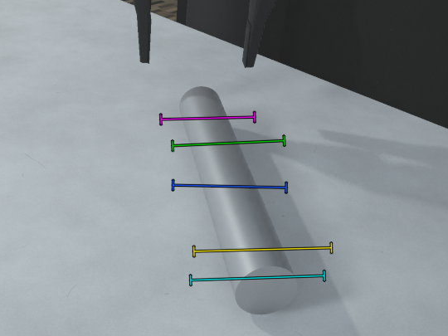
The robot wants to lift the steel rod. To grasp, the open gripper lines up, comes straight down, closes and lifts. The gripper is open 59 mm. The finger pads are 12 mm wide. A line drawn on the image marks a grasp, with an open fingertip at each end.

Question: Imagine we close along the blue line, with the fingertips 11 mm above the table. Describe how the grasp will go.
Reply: It's held firmly, and lifts cleanly.
